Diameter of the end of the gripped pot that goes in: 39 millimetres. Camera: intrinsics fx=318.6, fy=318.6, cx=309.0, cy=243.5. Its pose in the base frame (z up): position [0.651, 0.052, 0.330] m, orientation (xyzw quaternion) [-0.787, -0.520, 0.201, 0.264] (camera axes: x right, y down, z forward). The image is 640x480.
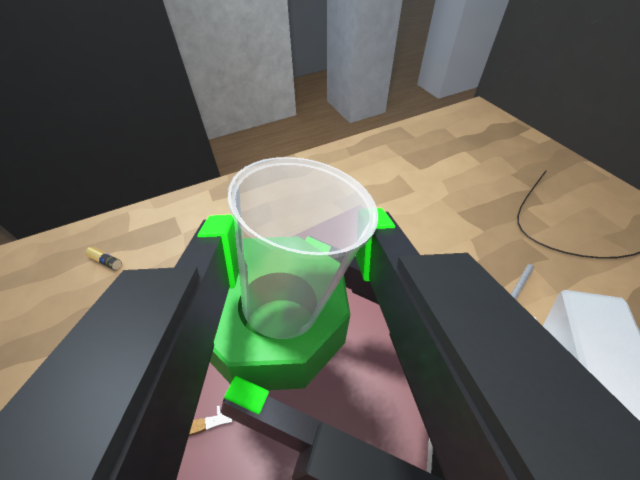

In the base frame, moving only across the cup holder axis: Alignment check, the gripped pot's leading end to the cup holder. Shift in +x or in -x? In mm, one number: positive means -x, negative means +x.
4
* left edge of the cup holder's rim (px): (237, 306)
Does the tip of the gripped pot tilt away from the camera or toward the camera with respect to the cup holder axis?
away
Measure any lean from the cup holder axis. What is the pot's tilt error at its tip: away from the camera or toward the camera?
The tip is off by 2° away from the camera.
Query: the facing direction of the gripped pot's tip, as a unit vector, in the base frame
[0.00, -0.25, -0.97]
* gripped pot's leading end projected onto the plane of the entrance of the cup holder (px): (281, 308)
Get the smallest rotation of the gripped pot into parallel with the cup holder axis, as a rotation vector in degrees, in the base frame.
[9, -5, 1]
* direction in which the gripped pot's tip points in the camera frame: [-0.19, 0.69, 0.70]
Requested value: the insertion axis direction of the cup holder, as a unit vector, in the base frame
[0.09, -0.10, -0.99]
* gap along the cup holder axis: 4 mm
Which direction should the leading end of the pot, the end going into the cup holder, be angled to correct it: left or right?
right
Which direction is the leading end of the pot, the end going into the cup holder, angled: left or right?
left
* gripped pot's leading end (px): (280, 303)
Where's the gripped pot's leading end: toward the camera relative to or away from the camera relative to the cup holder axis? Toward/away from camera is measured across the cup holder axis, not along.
toward
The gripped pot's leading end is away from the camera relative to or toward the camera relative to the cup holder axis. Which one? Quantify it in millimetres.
4 mm toward
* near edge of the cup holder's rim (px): (280, 338)
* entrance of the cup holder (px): (277, 302)
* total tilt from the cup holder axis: 10°
